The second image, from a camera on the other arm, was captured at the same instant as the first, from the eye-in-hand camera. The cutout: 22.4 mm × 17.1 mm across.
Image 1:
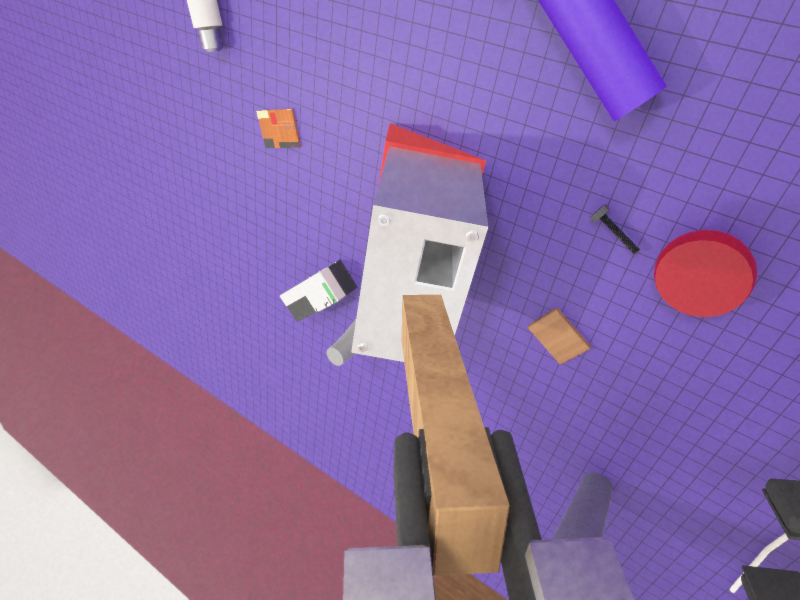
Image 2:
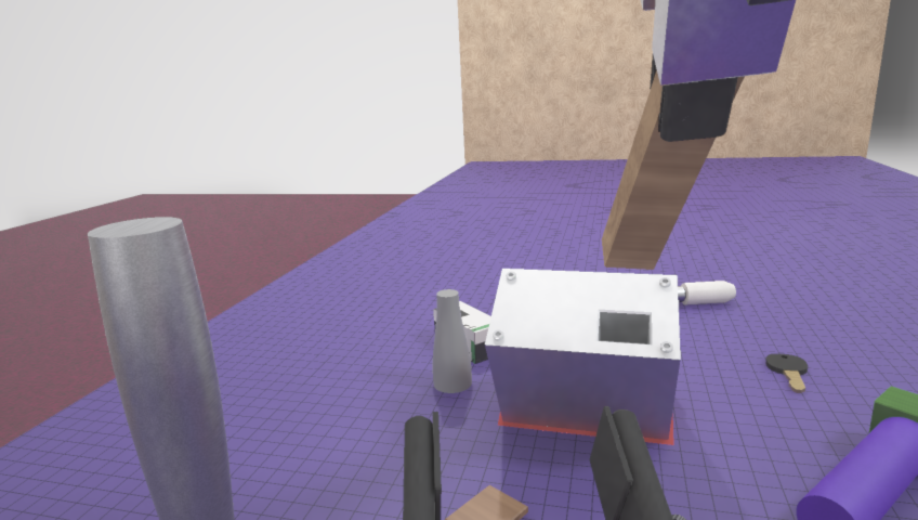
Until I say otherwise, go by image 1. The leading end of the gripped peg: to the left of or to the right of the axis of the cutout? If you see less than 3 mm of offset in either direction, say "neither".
Left

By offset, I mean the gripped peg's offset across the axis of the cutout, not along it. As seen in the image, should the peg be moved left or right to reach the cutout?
Right

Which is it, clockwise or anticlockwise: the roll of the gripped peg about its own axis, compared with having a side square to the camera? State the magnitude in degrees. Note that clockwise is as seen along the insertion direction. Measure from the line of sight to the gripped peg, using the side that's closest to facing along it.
Clockwise, 13°

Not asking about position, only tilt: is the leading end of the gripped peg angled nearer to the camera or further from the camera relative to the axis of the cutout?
Further
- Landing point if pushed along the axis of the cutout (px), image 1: (424, 263)
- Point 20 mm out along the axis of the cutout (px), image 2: (625, 297)
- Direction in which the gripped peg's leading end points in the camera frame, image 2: [-0.01, 0.60, 0.80]
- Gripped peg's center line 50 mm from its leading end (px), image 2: (661, 167)

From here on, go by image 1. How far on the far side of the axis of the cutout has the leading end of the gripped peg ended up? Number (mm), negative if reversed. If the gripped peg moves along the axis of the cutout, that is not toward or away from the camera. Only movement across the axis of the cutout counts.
-1.1
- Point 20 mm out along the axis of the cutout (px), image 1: (438, 291)
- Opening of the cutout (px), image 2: (624, 326)
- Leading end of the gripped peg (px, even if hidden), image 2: (626, 254)
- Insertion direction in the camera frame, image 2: [0.17, 0.70, 0.69]
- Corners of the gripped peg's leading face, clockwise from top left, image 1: (403, 295), (439, 295), (437, 338), (402, 339)
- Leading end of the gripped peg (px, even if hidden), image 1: (420, 317)

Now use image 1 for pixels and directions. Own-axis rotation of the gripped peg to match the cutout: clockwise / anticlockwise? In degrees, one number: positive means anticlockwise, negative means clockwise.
-9
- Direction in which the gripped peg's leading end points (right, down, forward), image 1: [-0.06, -0.43, 0.90]
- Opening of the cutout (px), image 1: (439, 265)
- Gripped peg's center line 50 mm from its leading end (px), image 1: (437, 395)
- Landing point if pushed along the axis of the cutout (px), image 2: (624, 315)

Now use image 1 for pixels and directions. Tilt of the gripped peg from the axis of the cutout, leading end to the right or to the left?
Left

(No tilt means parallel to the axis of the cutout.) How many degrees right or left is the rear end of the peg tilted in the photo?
8° right.

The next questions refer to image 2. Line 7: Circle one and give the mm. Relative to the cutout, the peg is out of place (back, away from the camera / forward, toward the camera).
Back, away from the camera, 6.7 mm
